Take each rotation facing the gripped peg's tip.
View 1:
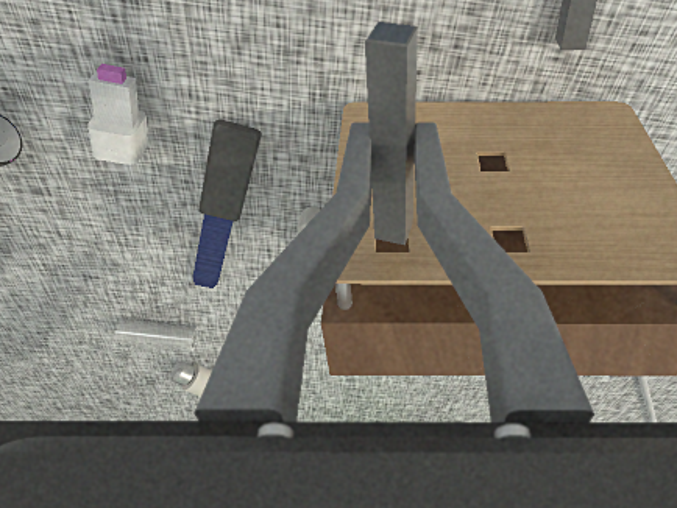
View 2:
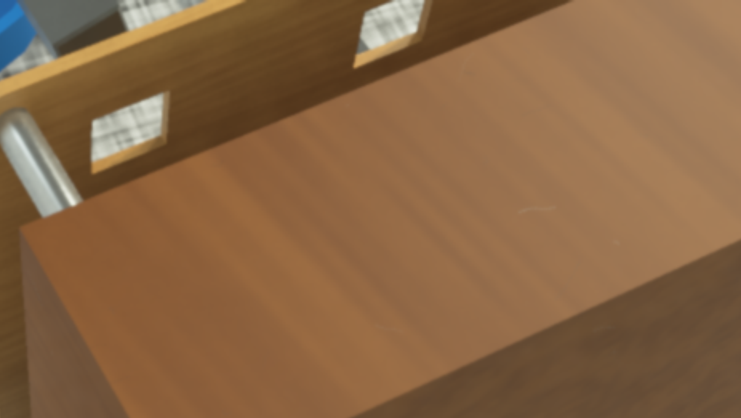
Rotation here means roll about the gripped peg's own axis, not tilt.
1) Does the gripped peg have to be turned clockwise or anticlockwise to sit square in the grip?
Clockwise
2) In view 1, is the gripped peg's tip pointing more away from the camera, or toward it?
Away
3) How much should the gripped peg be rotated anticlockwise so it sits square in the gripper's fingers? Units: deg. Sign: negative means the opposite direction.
-16
